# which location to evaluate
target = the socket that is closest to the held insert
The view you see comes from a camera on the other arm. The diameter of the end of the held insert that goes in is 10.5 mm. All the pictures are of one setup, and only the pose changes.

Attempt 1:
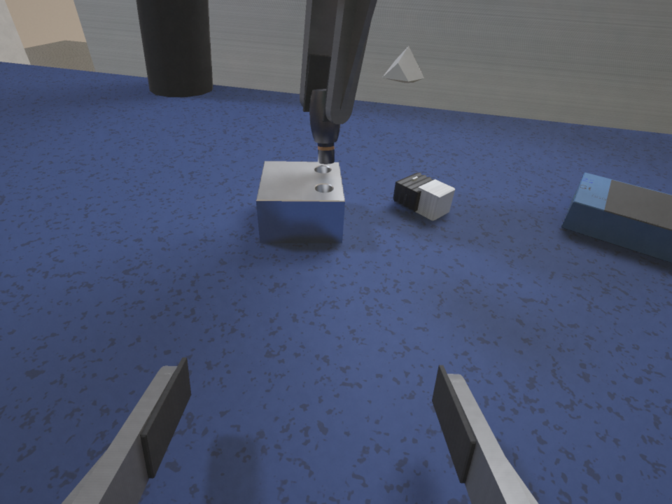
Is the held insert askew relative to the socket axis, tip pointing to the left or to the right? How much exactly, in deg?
3° right

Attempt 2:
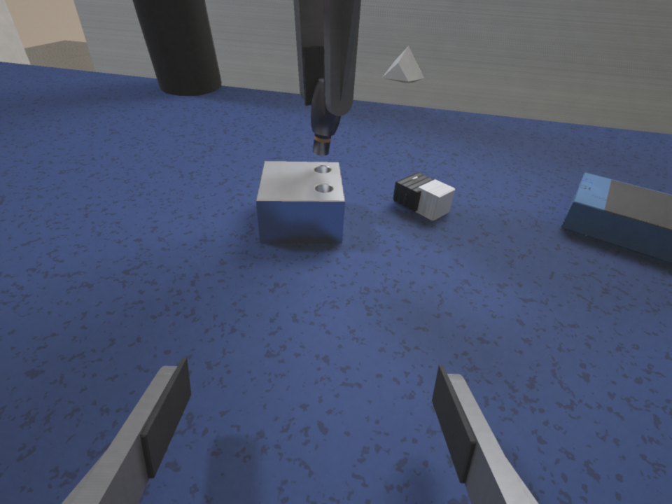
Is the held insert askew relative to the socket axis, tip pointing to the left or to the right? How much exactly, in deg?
7° left

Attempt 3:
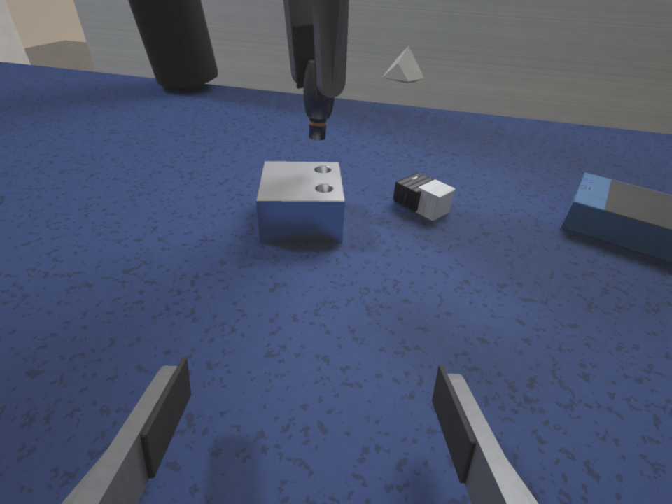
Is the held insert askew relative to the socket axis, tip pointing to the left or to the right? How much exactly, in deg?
2° left

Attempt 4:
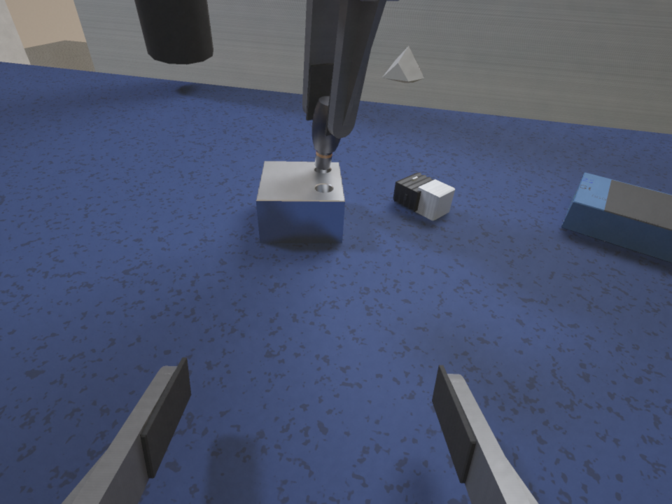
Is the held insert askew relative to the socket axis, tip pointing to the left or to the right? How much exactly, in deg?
5° left

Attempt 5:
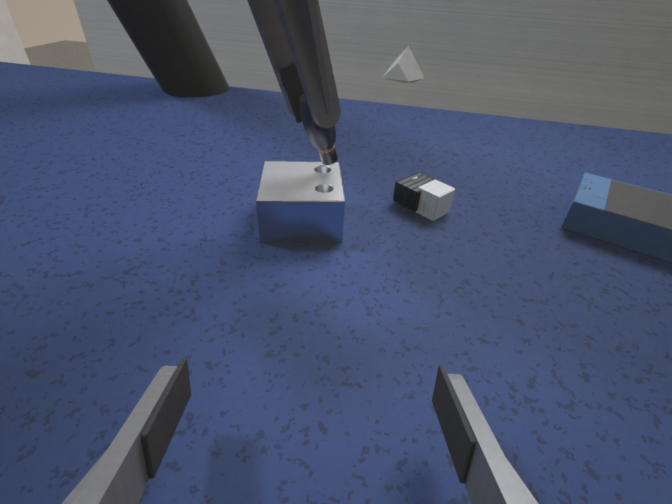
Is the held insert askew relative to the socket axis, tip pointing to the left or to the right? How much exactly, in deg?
17° right

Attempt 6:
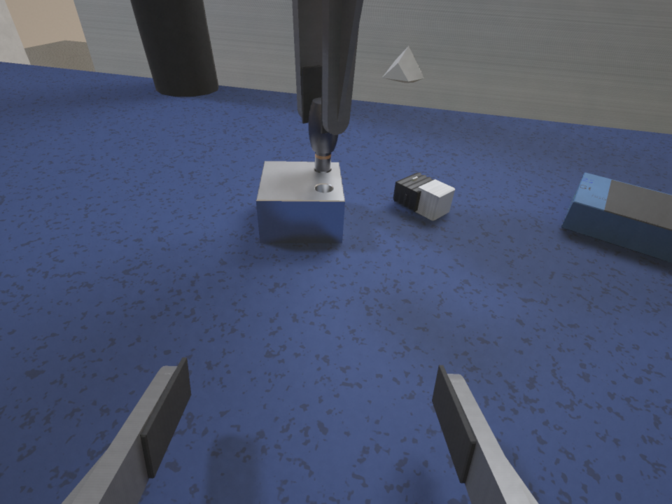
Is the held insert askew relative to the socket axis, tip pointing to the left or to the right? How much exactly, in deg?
0°
